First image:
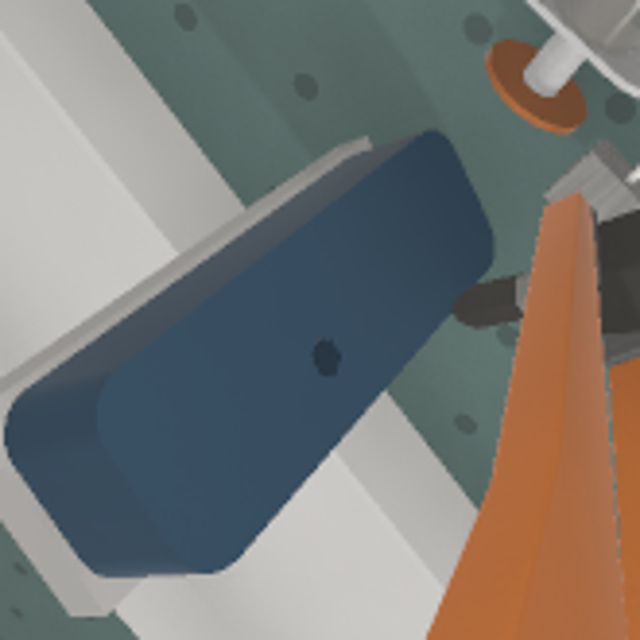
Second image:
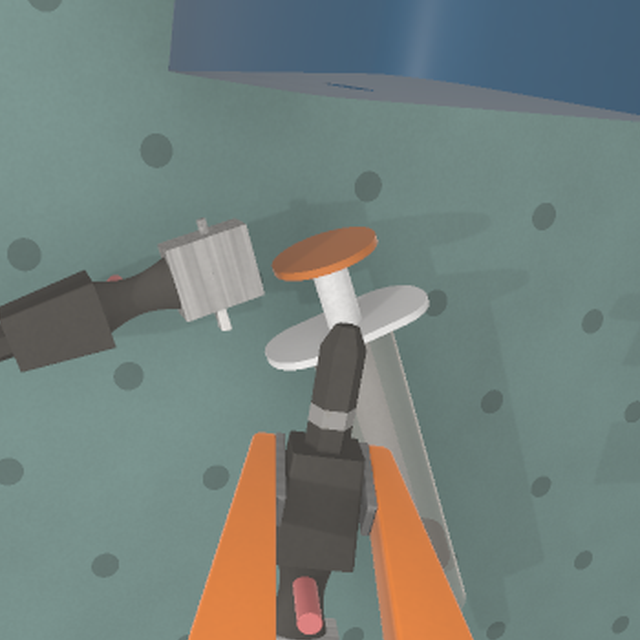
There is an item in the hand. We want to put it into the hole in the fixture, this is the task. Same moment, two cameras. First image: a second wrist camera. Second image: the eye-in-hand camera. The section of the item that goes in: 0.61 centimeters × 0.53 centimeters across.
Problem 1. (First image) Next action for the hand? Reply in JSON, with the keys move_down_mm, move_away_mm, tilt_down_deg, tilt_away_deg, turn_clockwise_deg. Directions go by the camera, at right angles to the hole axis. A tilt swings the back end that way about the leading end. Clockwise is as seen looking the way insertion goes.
{"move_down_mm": 2.7, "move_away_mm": 3.7, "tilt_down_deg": 0, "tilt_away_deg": 0, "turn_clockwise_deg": 17}

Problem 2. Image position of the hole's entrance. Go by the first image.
[327, 356]

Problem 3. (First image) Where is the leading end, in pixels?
[458, 310]

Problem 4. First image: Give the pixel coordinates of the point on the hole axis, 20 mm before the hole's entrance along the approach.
[433, 335]

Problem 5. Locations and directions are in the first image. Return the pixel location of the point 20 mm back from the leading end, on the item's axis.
[590, 282]

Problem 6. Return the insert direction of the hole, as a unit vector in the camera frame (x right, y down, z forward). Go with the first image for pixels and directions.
[-0.85, 0.21, 0.49]

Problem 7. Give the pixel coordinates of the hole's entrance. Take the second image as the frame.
[348, 87]

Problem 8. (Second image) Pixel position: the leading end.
[347, 325]

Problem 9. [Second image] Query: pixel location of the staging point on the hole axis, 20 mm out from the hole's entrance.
[321, 258]

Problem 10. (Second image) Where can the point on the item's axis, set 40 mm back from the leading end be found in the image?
[300, 595]

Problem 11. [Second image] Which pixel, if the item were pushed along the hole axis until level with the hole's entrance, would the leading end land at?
[387, 92]

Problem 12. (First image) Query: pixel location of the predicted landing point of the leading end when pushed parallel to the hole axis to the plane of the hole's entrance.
[306, 342]

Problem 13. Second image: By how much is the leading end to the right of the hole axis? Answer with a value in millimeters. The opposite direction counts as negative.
+5

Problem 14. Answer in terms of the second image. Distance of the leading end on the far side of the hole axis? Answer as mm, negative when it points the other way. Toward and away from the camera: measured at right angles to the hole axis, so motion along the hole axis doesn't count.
0
